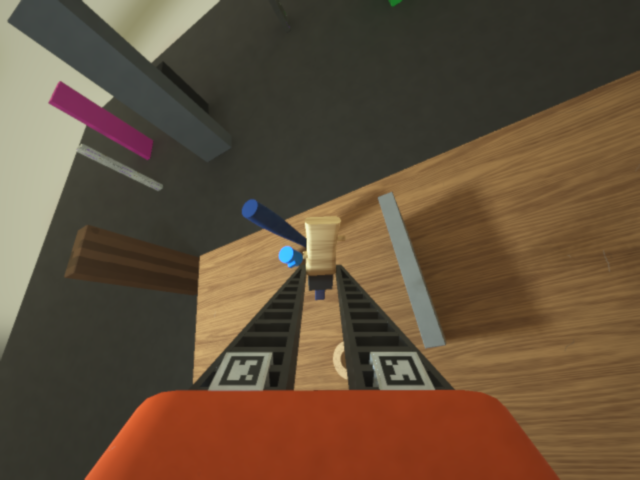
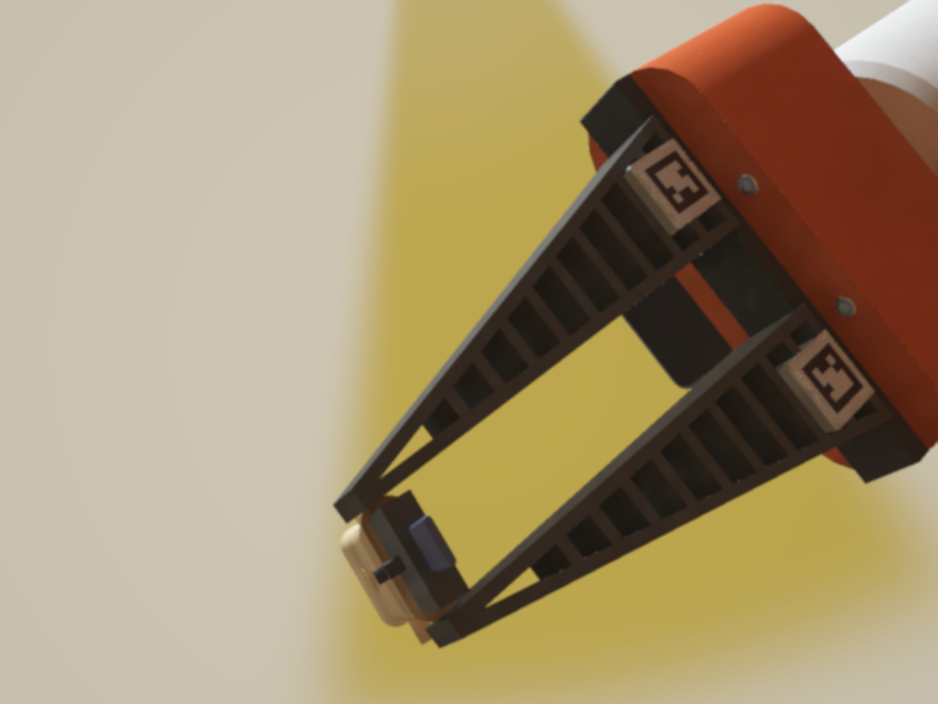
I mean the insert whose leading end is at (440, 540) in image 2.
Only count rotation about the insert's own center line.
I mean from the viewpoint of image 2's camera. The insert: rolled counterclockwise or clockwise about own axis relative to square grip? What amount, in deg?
Clockwise, 7°
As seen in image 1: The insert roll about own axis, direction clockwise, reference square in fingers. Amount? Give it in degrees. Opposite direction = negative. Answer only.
-7
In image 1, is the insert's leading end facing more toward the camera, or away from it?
Away
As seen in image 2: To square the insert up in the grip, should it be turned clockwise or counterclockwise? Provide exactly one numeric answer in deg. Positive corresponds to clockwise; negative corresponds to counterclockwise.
-7
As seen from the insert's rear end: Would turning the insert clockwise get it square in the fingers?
Yes
